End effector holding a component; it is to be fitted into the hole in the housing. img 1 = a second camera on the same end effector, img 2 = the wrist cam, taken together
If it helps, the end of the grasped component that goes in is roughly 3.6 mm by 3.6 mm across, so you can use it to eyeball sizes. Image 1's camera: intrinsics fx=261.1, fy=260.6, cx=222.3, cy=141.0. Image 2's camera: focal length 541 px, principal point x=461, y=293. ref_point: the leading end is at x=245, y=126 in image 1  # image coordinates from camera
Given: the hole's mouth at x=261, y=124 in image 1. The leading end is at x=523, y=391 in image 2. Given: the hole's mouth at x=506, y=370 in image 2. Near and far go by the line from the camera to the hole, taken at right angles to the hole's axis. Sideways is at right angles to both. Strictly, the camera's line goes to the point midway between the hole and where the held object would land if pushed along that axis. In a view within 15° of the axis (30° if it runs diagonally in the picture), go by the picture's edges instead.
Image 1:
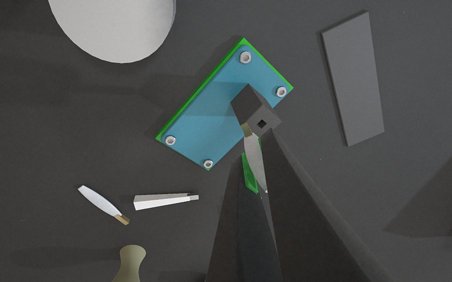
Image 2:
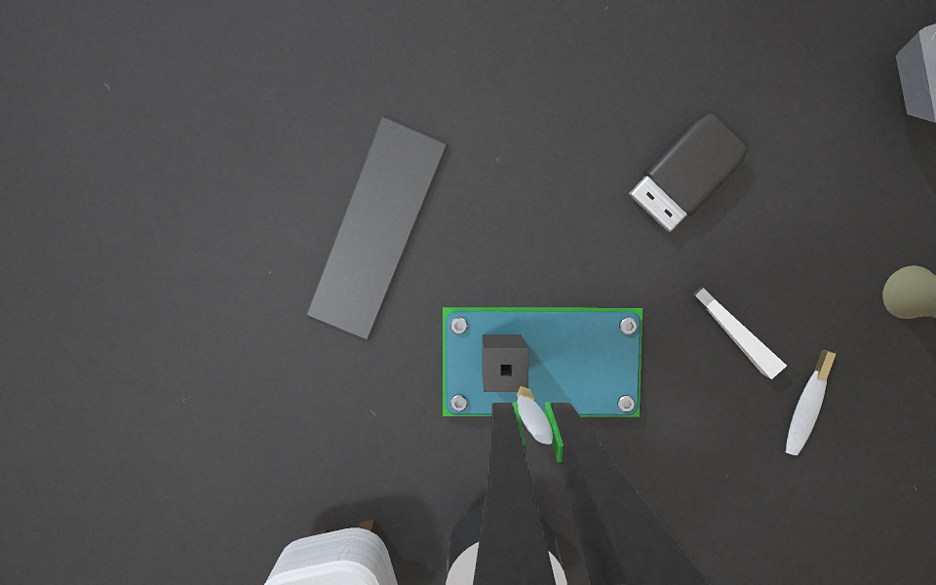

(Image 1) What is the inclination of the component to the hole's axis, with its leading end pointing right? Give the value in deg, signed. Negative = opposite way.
1
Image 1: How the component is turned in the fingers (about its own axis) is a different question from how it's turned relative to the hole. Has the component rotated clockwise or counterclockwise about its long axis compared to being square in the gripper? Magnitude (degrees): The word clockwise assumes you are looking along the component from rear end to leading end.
22° clockwise
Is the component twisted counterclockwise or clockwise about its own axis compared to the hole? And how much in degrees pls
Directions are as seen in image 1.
22° clockwise
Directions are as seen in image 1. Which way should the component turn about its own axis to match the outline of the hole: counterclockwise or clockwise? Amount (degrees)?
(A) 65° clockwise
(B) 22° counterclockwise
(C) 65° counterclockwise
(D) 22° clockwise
B
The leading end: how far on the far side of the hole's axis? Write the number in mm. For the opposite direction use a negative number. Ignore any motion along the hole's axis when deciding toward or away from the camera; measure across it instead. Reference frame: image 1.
-4.8
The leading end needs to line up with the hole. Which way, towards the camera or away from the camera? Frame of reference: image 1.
away
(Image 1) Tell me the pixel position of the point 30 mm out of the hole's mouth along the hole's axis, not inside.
x=281, y=158
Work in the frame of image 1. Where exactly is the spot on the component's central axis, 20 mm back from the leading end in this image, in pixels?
x=254, y=148
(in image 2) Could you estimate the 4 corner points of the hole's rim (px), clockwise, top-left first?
x=500, y=364, x=512, y=364, x=512, y=376, x=500, y=376
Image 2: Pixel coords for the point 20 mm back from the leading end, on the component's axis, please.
x=530, y=409
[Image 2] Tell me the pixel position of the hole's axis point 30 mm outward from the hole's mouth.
x=513, y=393
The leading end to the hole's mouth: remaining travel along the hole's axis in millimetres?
1.7 mm
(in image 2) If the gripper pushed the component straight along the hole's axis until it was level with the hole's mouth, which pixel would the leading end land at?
x=522, y=390
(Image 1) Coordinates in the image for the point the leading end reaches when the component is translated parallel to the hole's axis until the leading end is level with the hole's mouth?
x=244, y=124
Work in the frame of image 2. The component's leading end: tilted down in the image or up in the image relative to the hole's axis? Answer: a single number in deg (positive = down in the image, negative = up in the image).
0
